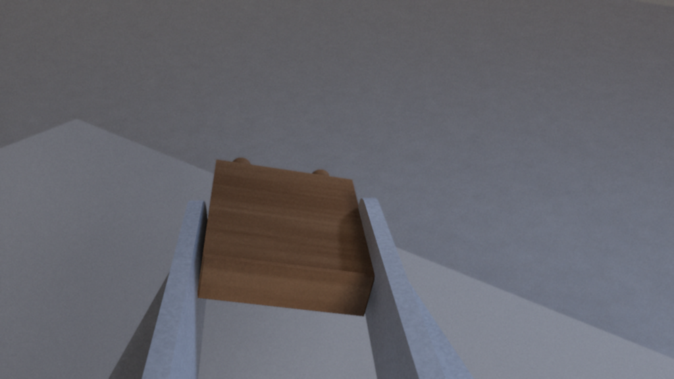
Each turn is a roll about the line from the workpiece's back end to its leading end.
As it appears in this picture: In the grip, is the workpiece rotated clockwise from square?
yes

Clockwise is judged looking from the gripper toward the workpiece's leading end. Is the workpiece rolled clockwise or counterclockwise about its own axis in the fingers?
clockwise
